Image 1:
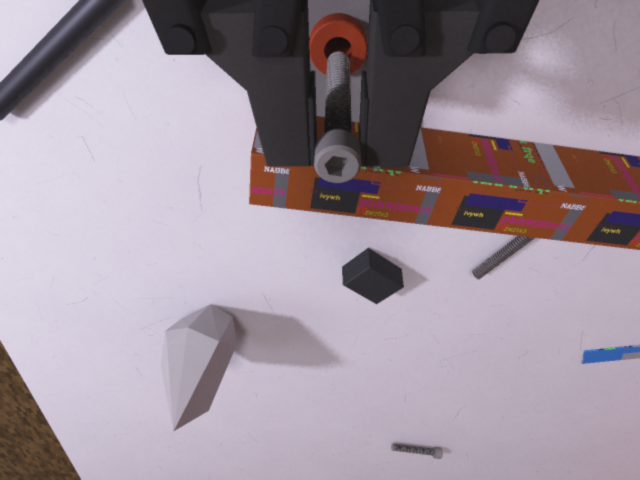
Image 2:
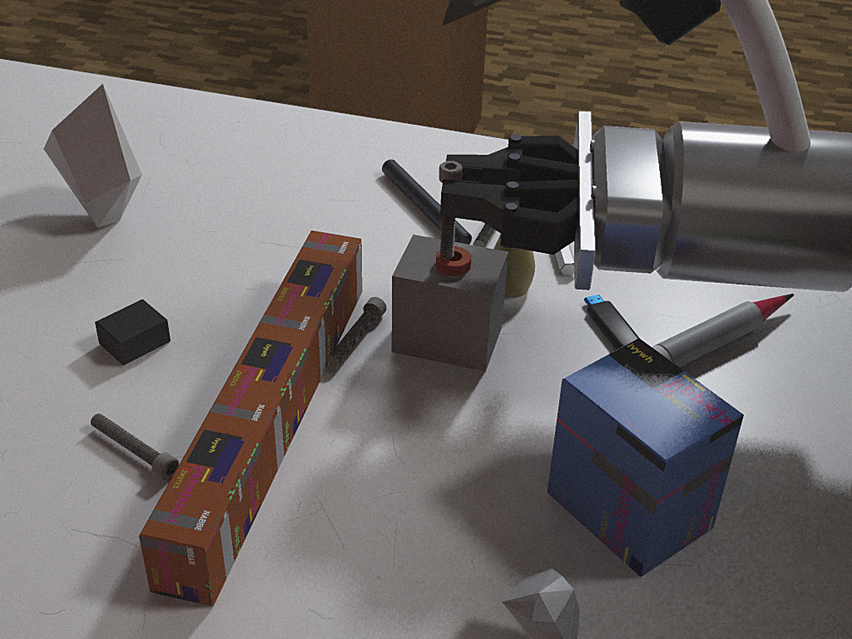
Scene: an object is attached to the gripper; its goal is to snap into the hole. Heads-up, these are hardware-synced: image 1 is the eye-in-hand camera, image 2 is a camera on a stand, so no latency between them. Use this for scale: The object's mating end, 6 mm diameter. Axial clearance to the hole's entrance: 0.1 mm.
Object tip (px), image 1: (338, 62)
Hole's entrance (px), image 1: (338, 50)
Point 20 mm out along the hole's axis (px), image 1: (337, 90)
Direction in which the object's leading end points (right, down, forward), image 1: [0.03, -0.72, 0.70]
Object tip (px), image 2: (446, 255)
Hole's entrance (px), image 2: (453, 256)
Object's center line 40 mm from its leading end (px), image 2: (450, 174)
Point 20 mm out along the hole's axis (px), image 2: (455, 216)
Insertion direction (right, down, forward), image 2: [-0.02, 0.77, 0.64]
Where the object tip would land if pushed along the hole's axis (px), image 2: (446, 255)
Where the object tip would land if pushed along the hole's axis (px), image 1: (338, 61)
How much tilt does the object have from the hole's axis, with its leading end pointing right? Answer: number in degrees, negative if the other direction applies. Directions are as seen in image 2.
0
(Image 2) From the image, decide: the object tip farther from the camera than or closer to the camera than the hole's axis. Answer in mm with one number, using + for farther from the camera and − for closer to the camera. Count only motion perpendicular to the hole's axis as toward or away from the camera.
0.1
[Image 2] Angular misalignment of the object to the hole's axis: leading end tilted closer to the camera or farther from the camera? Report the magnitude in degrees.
0°
